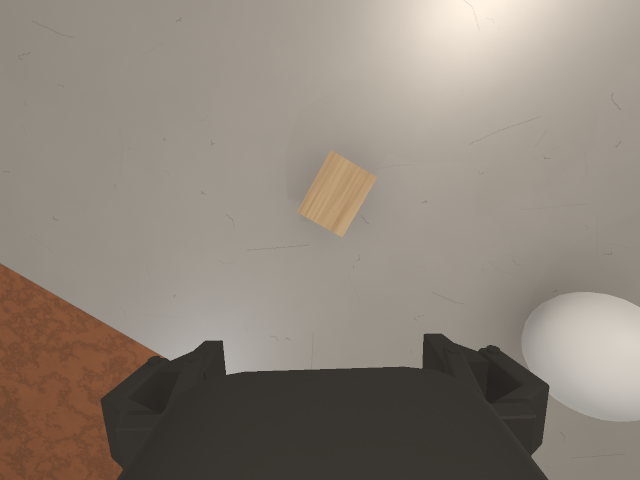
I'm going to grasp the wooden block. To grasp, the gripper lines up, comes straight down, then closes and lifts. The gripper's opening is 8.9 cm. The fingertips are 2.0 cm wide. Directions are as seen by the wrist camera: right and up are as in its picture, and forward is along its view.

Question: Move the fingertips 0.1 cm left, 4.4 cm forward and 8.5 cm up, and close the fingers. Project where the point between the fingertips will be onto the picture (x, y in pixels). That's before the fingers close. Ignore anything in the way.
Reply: [320, 186]

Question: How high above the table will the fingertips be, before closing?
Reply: 1.2 cm

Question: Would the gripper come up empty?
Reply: No

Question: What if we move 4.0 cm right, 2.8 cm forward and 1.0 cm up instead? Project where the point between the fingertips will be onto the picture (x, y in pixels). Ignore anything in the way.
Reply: [396, 318]

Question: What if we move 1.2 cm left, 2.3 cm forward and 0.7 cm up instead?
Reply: [301, 326]
